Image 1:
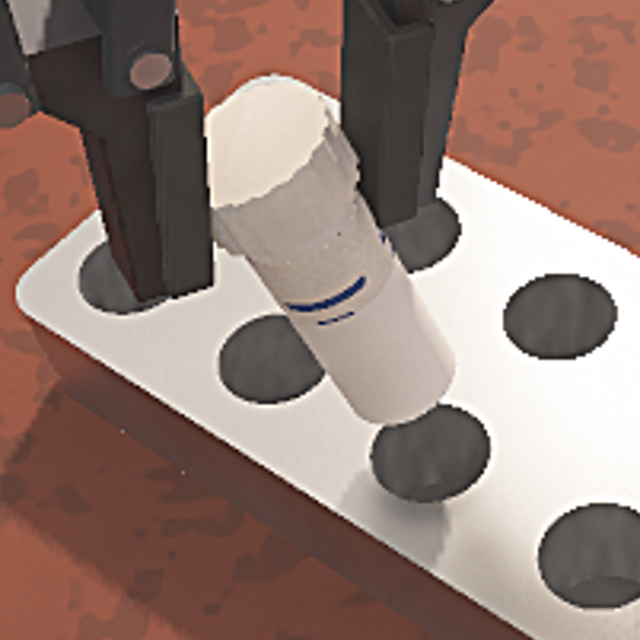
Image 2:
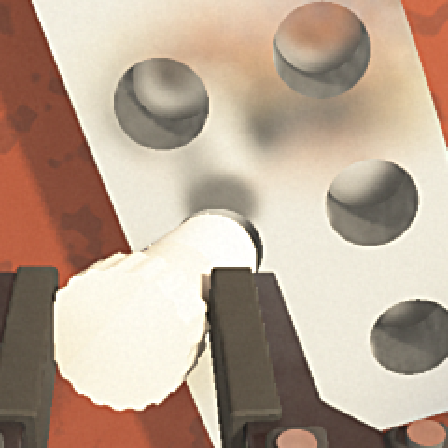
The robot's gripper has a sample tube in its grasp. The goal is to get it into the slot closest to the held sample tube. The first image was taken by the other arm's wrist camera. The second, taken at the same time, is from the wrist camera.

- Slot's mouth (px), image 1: (430, 452)
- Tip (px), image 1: (404, 382)
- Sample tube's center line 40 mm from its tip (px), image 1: (277, 186)
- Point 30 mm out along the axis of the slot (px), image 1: (399, 321)
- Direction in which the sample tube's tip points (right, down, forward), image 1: [0.32, 0.52, 0.80]
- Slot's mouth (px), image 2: (217, 251)
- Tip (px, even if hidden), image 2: (212, 257)
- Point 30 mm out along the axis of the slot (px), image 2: (202, 324)
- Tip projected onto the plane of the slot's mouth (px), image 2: (218, 231)
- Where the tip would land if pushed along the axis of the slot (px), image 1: (417, 432)
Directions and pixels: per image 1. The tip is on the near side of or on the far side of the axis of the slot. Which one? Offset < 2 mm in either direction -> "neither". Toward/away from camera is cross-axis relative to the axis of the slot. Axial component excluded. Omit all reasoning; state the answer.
Far side
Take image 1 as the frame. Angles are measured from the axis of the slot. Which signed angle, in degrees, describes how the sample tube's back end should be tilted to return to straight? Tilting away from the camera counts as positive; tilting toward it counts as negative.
-6°
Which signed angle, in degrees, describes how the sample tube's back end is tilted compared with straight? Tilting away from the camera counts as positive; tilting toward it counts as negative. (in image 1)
+6°
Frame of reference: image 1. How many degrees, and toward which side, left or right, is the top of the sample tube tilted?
14 degrees, left
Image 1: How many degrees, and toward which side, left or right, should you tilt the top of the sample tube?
14 degrees, right
